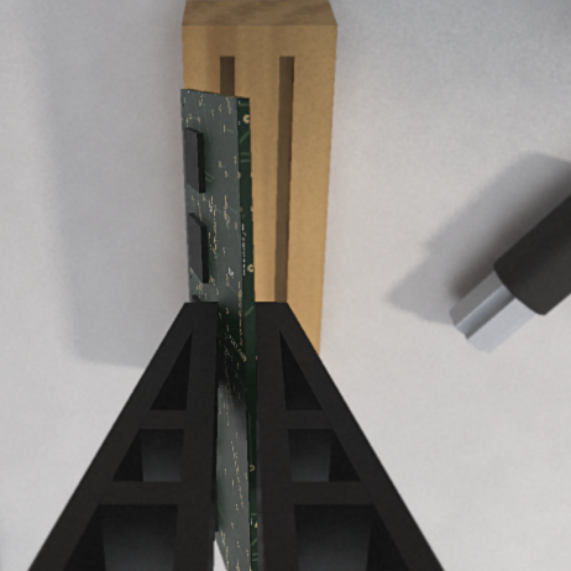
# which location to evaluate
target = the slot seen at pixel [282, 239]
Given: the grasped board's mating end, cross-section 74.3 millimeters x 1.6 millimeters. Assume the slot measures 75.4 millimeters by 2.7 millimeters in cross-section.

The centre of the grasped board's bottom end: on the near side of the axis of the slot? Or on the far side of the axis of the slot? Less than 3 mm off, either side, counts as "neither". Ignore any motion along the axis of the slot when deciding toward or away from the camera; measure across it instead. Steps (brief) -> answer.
Leading end at [193, 298], slot at [282, 239]
Gap along the axis ≈ 22.7 mm
Pushed straight in, it lands at [198, 238]
Its miss has a component of 1.7 px to the near side
Scale that way ≈ 4.35 px/mm
Offset = 1.7 / 4.35 = 0.4 mm
Answer: neither
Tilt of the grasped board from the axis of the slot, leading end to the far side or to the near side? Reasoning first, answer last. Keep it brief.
Leading end at [193, 298]
30 mm back along its center line: [224, 347]
If it were straight, that would be at [185, 404]
The difference has a component of 47.9 px to the near side
At about 5.33 px/mm, that's 47.9 / 5.33 = 9.0 mm
Its back end leans asin(9.0 / 30) = 17° that way, so its leading end points to the far side
Answer: far side
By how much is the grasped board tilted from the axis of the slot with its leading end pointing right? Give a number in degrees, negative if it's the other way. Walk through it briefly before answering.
Leading end at [193, 298]
30 mm back along its center line: [224, 347]
If it were straight, that would be at [185, 404]
The difference has a component of 39.6 px right
At about 6.64 px/mm, that's 39.6 / 6.64 = 6.0 mm
Its back end leans asin(6.0 / 30) = 12° that way, so its leading end points left
Answer: -12
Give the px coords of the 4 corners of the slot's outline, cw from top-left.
[279, 59], [294, 59], [284, 385], [272, 385]
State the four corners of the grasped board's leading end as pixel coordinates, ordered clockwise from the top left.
[180, 98], [189, 97], [205, 479], [197, 480]
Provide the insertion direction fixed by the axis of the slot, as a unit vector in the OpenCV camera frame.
[0.00, -0.51, 0.86]
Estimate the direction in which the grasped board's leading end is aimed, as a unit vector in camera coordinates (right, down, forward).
[-0.20, -0.22, 0.96]
